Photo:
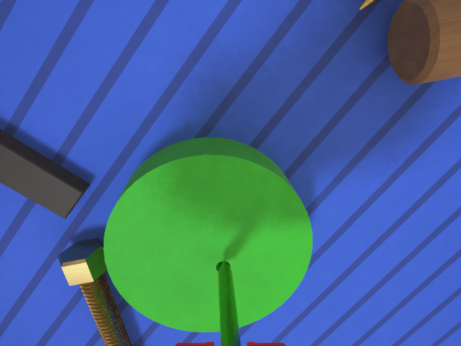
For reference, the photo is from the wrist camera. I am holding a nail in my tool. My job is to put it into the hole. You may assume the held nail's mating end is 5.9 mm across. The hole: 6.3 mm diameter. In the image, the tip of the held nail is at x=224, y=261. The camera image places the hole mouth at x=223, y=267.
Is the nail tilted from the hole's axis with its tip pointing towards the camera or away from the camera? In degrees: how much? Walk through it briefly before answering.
If it were straight, the nail would be seen about 36° from end-on
It's seen about 33° from end-on
Its tail end leans 36 - 33 = 3° towards the camera, so its tip points away from the camera
=> away, 3 degrees
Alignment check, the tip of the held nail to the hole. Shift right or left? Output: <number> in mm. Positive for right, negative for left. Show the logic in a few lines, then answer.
Tip at x=224, y=261, hole at x=223, y=267
Gap along the axis ≈ 0.2 mm
Pushed straight in, it lands at x=224, y=261
Its miss has a component of 1.4 px right
Scale that way ≈ 2.36 px/mm
Offset = 1.4 / 2.36 = 0.6 mm
=> -0.6
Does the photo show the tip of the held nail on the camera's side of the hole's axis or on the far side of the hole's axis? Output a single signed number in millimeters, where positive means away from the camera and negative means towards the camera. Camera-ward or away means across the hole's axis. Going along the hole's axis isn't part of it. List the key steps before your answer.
Tip at x=224, y=261, hole at x=223, y=267
Gap along the axis ≈ 0.2 mm
Pushed straight in, it lands at x=224, y=261
Its miss has a component of 6.2 px towards the camera
Scale that way ≈ 1.95 px/mm
Offset = 6.2 / 1.95 = 3.2 mm
=> -3.2
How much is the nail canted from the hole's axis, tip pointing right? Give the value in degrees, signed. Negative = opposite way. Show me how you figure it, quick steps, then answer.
Tip at x=224, y=261
30 mm back along its center line: x=228, y=310
If it were straight, that would be at x=229, y=315
The difference has a component of 1.0 px left
At about 2.97 px/mm, that's 1.0 / 2.97 = 0.3 mm
Its tail end leans asin(0.3 / 30) = 1° that way, so its tip points right
=> +1
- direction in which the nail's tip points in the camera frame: [-0.06, -0.30, 0.95]
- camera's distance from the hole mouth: 14.7 cm
